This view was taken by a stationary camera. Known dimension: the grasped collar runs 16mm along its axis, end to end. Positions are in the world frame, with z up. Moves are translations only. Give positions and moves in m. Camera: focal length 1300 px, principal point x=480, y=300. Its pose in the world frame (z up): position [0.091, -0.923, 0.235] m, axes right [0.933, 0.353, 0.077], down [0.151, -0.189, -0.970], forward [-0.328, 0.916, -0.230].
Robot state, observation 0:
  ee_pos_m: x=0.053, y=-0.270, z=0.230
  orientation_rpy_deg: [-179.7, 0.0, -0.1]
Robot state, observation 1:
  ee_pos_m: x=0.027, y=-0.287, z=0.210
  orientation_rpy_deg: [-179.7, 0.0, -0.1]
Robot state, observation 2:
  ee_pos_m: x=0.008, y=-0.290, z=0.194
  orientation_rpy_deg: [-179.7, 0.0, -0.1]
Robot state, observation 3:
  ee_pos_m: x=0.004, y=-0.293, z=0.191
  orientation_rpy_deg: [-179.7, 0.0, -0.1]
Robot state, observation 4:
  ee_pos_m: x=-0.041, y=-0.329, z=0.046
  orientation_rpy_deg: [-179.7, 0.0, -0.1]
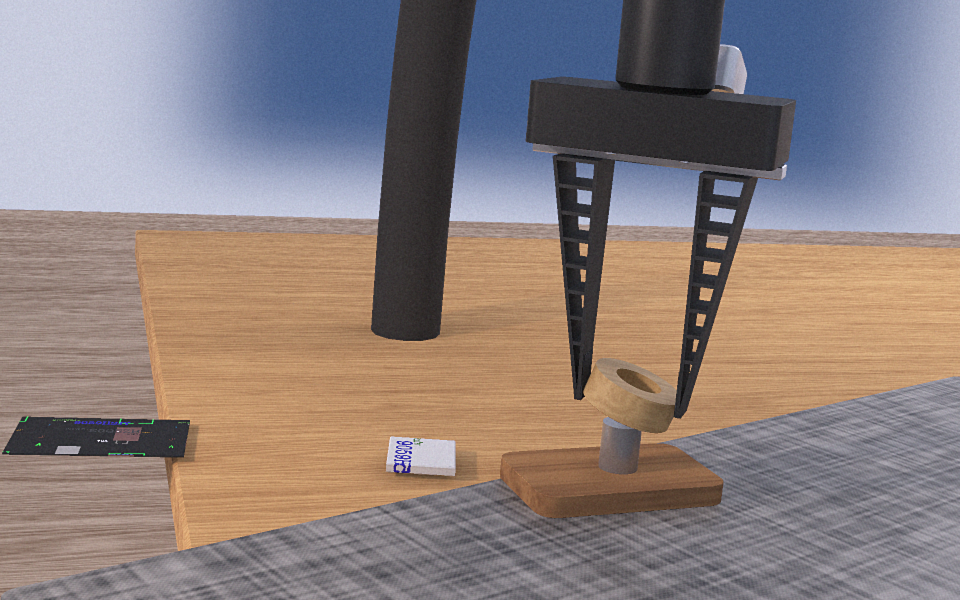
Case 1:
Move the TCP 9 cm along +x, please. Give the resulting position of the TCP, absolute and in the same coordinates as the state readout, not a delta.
x=0.049, y=-0.329, z=0.046
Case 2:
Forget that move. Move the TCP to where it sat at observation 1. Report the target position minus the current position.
x=0.068, y=0.042, z=0.164
